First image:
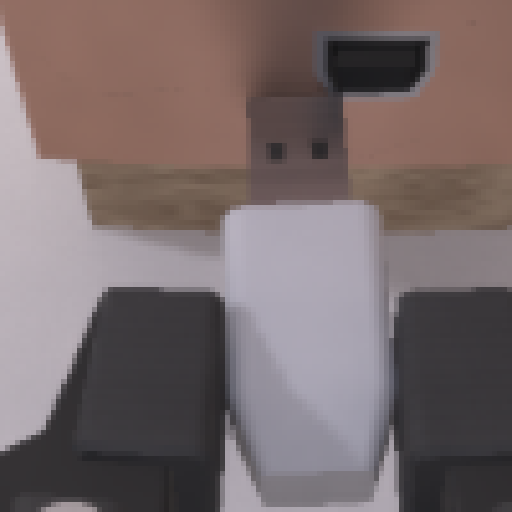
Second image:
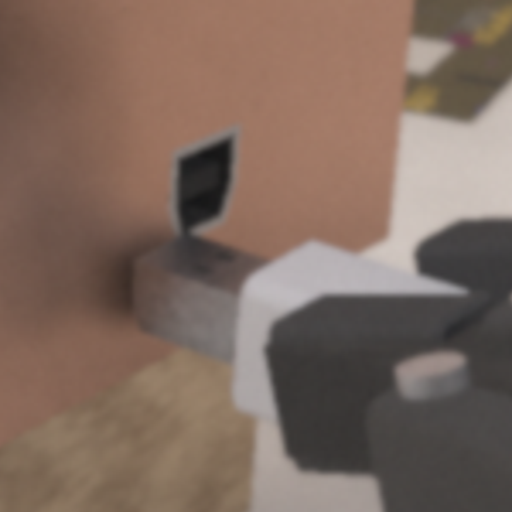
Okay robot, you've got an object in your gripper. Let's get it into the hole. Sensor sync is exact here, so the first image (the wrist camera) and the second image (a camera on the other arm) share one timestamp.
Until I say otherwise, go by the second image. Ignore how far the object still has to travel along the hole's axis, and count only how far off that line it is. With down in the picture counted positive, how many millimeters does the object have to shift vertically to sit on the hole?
-9 mm
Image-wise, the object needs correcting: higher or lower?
Higher
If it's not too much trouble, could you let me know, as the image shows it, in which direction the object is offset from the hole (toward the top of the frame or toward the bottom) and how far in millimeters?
Toward the bottom of the frame, 9 mm
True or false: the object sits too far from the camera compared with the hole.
False
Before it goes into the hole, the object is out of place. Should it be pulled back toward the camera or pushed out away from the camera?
Pushed out
